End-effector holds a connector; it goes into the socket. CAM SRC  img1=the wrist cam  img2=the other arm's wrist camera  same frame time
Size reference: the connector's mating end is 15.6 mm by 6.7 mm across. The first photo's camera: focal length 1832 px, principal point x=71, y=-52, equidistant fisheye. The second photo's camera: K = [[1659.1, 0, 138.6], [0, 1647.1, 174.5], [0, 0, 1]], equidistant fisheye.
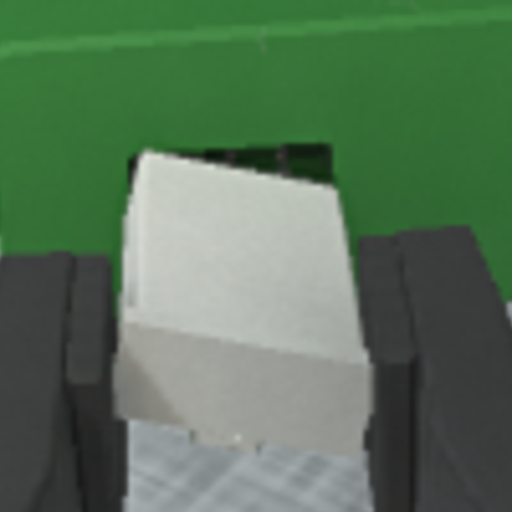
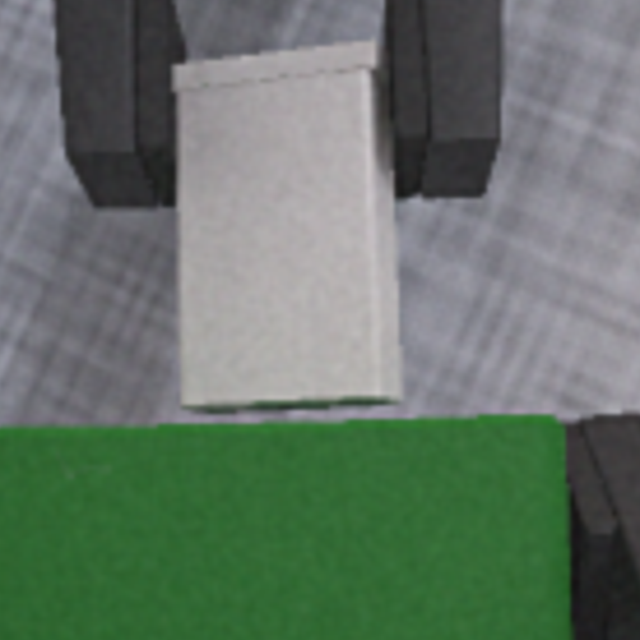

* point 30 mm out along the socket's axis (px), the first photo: x=245, y=413
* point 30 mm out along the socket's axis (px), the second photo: x=280, y=60
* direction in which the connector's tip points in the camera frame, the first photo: [0.05, -0.32, 0.95]
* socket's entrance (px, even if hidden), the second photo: x=290, y=441
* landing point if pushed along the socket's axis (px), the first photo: x=230, y=190
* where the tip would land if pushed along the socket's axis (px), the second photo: x=292, y=441
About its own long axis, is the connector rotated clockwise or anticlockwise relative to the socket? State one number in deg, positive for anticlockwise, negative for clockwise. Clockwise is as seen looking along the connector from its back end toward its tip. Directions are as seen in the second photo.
-16.3
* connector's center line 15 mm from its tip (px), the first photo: x=237, y=302
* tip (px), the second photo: x=291, y=407
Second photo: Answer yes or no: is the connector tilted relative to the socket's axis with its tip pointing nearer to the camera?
no
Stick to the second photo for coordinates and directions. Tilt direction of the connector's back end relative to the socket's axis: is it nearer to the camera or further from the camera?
nearer
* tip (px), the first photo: x=231, y=206
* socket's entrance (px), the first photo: x=232, y=188
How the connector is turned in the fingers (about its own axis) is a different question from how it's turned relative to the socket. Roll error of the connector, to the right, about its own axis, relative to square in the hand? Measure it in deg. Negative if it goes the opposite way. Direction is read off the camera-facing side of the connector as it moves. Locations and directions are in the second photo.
-16.3
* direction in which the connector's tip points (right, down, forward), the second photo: [0.01, 0.98, -0.22]
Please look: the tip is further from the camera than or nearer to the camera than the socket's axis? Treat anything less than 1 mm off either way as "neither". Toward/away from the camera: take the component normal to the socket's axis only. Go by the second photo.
neither
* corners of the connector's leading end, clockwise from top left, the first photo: x=142, y=148, x=339, y=187, x=318, y=261, x=124, y=224
